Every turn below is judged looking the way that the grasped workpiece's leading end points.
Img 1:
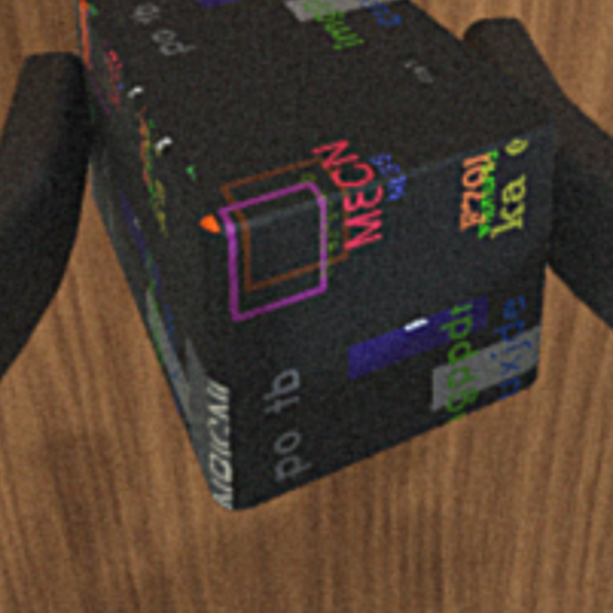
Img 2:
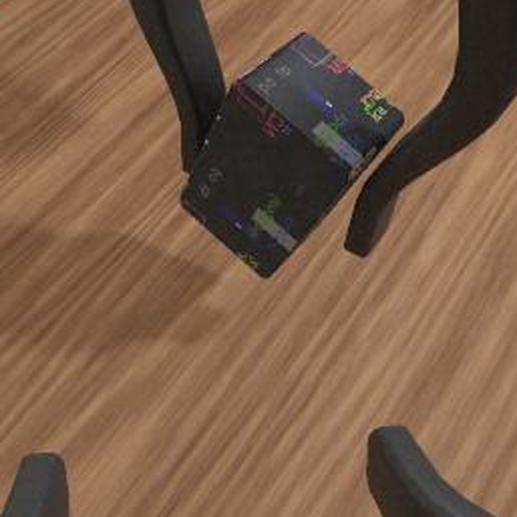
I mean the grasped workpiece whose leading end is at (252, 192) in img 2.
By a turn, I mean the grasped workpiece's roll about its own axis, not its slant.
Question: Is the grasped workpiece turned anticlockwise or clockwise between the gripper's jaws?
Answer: Anticlockwise
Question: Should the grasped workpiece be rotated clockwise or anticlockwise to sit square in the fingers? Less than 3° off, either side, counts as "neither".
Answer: Clockwise
